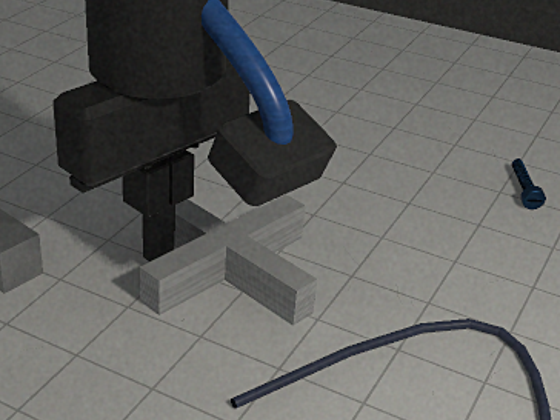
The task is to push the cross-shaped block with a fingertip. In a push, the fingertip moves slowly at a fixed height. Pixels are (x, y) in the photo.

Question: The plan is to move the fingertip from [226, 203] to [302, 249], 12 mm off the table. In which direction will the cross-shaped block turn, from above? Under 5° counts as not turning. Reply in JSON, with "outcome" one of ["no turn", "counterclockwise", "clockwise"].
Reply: {"outcome": "clockwise"}
